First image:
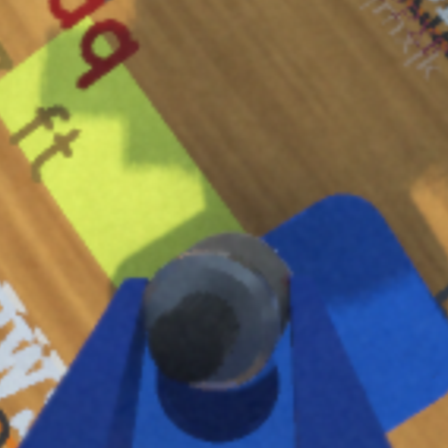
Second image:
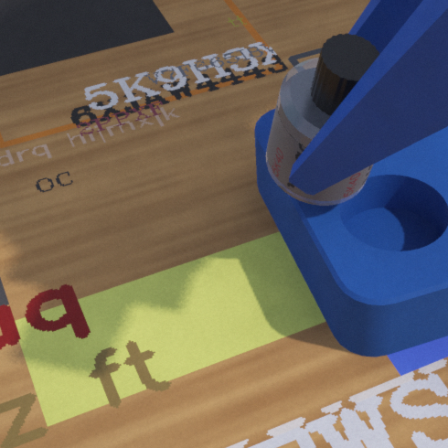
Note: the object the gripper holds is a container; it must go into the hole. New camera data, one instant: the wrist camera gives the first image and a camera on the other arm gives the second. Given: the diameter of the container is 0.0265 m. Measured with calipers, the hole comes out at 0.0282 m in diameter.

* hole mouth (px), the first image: (217, 383)
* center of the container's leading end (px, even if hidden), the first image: (236, 290)
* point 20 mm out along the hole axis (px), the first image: (210, 398)
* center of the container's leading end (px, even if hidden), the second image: (316, 166)
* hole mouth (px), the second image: (394, 211)
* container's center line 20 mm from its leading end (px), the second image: (332, 114)
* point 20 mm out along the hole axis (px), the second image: (402, 149)
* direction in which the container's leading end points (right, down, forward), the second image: [-0.18, 0.43, 0.88]
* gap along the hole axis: 7.3 mm
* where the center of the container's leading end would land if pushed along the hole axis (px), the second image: (315, 188)
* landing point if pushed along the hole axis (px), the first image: (237, 289)
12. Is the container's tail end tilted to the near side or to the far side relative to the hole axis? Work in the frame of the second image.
near side
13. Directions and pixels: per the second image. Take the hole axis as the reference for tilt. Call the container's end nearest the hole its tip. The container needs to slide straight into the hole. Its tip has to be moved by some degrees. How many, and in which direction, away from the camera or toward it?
12 degrees, toward the camera.
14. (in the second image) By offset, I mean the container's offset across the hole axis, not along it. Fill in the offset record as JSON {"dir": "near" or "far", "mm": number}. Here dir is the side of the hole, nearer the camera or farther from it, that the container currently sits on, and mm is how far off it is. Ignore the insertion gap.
{"dir": "far", "mm": 6.7}
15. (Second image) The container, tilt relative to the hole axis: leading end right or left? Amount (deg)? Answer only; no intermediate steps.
11° left
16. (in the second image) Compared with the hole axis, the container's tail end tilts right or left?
right
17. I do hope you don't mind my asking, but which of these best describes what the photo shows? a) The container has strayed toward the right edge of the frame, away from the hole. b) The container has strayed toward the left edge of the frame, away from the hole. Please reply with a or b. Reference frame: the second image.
b
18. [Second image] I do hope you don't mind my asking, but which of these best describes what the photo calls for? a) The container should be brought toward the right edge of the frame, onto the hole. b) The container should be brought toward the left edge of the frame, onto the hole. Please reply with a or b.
a
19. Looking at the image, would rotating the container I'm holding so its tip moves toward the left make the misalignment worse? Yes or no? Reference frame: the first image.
No
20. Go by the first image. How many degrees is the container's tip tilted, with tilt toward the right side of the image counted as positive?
10°
